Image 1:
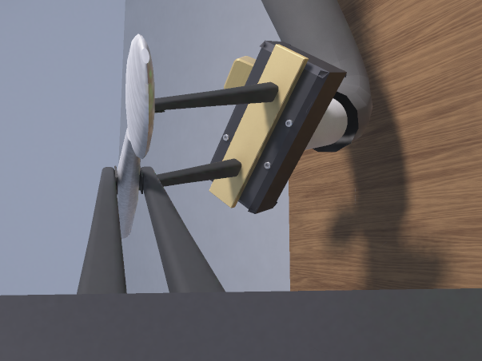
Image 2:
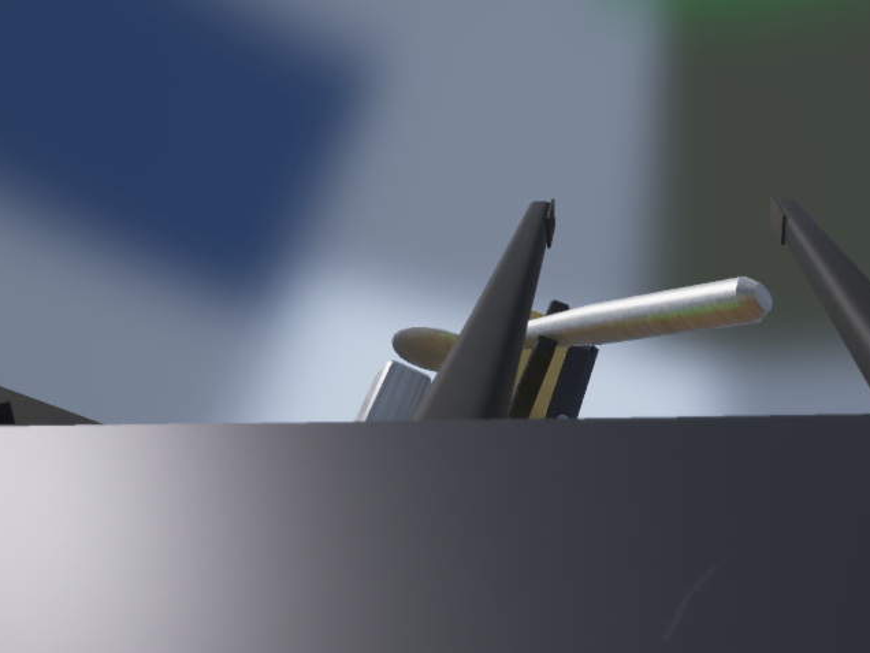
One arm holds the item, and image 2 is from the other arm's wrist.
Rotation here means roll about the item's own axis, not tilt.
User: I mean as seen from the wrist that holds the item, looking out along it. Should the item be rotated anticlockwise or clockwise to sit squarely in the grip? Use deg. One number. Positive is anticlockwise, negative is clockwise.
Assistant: -5
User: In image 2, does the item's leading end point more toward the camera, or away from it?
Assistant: toward
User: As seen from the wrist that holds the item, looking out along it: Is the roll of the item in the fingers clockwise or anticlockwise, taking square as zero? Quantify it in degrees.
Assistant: 5° anticlockwise
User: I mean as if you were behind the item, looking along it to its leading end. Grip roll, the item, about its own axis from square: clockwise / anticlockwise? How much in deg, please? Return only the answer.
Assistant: 5° anticlockwise
